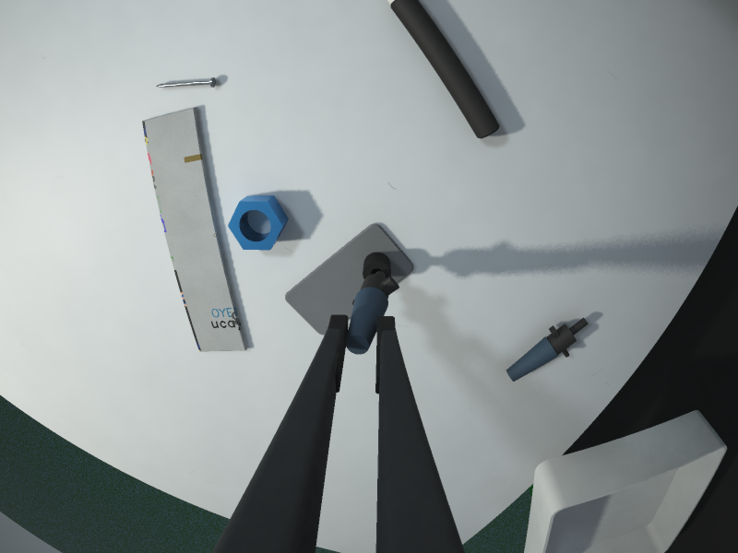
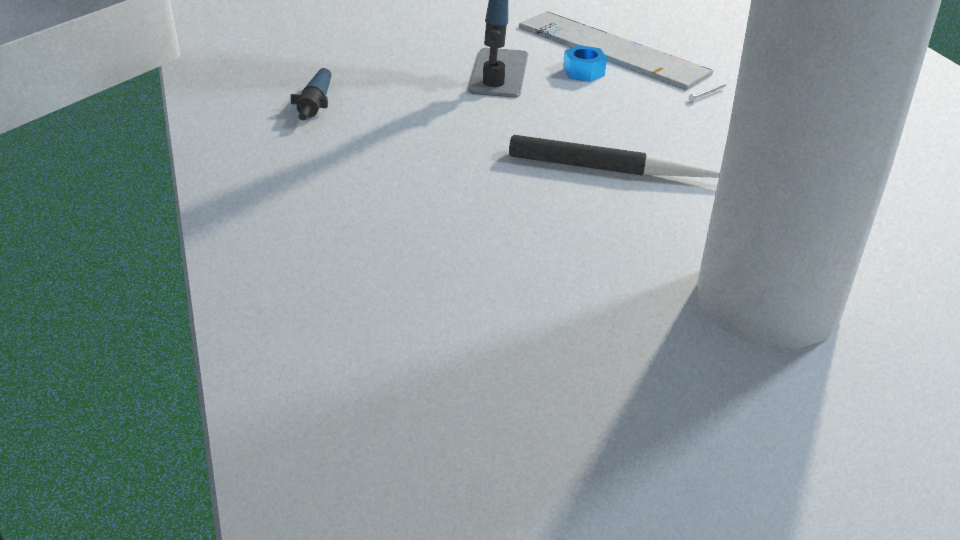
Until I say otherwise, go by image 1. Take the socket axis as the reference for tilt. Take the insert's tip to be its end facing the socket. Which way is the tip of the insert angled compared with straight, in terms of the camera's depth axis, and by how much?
Toward the camera, 3.5°
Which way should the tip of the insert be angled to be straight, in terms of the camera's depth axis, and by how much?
Away from the camera, 3.5°
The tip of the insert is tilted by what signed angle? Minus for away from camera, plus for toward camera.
+3.5°
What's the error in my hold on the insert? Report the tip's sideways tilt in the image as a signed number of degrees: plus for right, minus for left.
8.1°
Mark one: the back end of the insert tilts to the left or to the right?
left
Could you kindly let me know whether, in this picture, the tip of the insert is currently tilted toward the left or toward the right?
The tip is tilted toward the right.
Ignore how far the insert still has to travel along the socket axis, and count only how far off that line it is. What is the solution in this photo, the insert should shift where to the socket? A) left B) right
A
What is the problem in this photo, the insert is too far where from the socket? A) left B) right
B
